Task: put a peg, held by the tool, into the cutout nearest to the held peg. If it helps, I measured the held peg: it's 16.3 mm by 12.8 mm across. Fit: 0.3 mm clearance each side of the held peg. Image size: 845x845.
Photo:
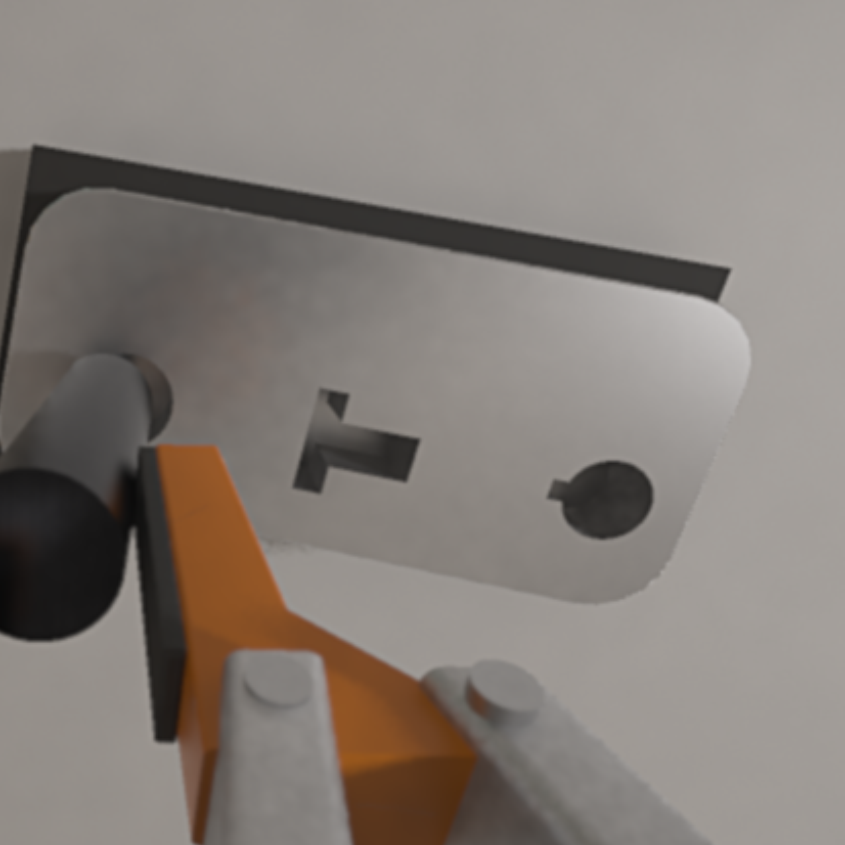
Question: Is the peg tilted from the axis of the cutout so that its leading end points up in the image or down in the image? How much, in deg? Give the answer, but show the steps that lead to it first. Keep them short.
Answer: Leading end at [102, 403]
50 mm back along its center line: [58, 499]
If it were straight, that would be at [65, 516]
The difference has a component of 16.5 px up in the image
At about 8.88 px/mm, that's 16.5 / 8.88 = 1.9 mm
Its rear end leans asin(1.9 / 50) = 2° that way, so its leading end points down in the image
Final answer: down, 2 degrees
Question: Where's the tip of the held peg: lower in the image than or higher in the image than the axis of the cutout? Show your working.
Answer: Leading end at [102, 403], cutout at [123, 401]
Gap along the axis ≈ 6.6 mm
Pushed straight in, it lands at [105, 394]
Its miss has a component of 7.2 px up in the image
Scale that way ≈ 5.69 px/mm
Offset = 7.2 / 5.69 = 1.3 mm
Final answer: higher
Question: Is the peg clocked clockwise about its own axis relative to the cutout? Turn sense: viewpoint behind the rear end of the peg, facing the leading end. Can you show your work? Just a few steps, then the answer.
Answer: Across its leading end, its midline runs from [63, 401] to [141, 405]
Matched to the cutout, that would run from [64, 395] to [140, 411]
So it's rolled about 8° counterclockwise
Final answer: no
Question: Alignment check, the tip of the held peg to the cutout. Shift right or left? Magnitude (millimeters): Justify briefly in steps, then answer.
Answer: Leading end at [102, 403], cutout at [123, 401]
Gap along the axis ≈ 6.6 mm
Pushed straight in, it lands at [105, 394]
Its miss has a component of 18.5 px left
Scale that way ≈ 5.86 px/mm
Offset = 18.5 / 5.86 = 3.2 mm
Final answer: right, 3.2 mm
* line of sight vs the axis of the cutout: 14 degrees
